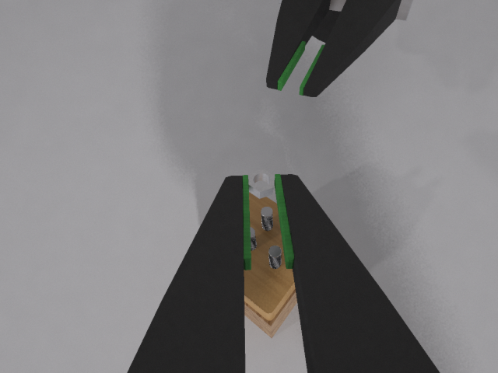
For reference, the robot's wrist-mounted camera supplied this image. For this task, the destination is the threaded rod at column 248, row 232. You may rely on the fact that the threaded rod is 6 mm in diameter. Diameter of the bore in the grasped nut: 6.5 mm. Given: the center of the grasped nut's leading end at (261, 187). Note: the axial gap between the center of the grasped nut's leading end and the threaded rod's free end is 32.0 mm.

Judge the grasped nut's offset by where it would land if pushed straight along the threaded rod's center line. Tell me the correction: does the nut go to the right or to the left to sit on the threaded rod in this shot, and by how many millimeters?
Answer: To the left, 7.7 millimeters
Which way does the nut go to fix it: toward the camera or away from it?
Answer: Toward the camera, 3.7 mm.
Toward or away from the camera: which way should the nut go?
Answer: Toward the camera
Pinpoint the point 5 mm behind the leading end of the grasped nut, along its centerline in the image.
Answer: (261, 180)
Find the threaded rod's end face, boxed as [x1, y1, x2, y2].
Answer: [242, 226, 254, 237]
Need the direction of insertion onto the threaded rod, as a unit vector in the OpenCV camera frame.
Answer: [0.07, 0.54, 0.84]
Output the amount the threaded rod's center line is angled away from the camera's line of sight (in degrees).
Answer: 25
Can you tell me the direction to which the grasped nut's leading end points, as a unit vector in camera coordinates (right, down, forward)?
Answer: [-0.01, 0.56, 0.83]
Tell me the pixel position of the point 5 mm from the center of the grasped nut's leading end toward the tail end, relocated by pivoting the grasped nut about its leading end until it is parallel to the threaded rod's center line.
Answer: (260, 180)
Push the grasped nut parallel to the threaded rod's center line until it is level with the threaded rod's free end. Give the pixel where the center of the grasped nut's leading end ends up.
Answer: (263, 223)
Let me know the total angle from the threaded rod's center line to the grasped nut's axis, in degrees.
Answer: 5
